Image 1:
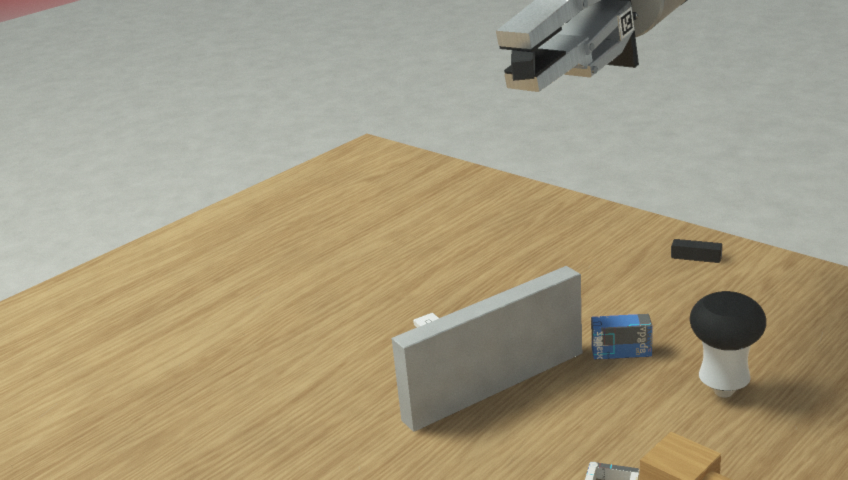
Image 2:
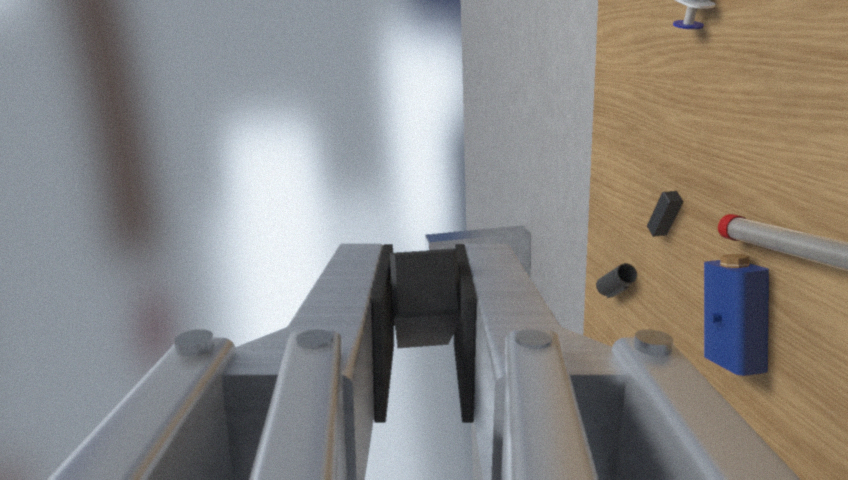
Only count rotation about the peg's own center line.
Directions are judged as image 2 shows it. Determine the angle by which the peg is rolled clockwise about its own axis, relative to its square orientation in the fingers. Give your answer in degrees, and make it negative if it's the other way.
-4
